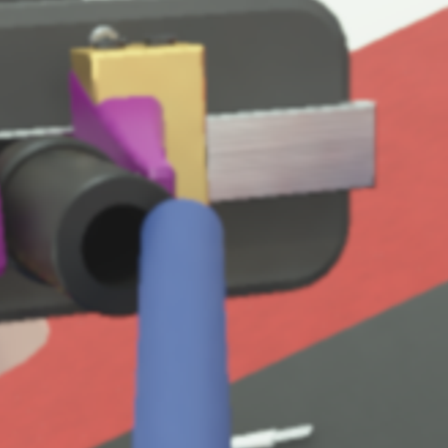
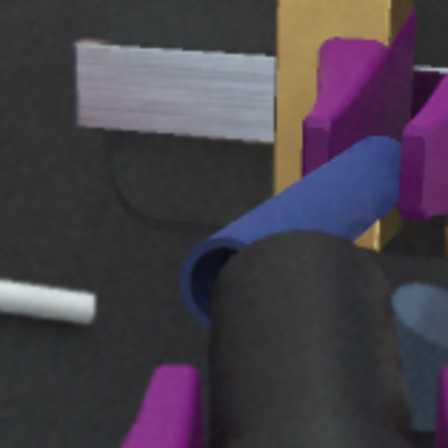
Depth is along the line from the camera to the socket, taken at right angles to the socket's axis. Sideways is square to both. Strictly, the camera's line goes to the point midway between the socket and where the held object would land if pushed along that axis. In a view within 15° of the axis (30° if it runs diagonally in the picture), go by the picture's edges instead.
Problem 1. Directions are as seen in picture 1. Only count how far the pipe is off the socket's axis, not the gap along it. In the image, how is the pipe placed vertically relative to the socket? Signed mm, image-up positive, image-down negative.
+4 mm
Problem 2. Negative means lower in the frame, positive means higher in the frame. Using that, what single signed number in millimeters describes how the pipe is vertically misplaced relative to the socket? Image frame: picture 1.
+4 mm
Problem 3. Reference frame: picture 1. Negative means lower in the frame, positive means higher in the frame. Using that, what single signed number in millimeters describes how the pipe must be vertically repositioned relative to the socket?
-4 mm
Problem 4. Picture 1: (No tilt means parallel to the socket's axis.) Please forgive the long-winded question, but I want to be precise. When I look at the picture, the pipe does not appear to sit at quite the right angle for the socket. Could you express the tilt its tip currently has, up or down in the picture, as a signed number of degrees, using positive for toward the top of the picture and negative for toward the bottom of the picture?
+25°
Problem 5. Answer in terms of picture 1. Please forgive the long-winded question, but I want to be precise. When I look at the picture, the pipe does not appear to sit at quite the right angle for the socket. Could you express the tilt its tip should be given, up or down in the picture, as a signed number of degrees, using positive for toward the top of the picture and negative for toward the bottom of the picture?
-25°
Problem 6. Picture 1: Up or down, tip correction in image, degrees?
Down 25°
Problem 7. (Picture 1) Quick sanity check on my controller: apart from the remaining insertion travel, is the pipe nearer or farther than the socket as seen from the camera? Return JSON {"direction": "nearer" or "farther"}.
{"direction": "farther"}
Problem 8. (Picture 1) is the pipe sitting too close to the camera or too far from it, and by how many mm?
too far from the camera, 5 mm
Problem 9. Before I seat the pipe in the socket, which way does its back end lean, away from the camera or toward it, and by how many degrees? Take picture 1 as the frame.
Toward the camera, by 7 degrees.
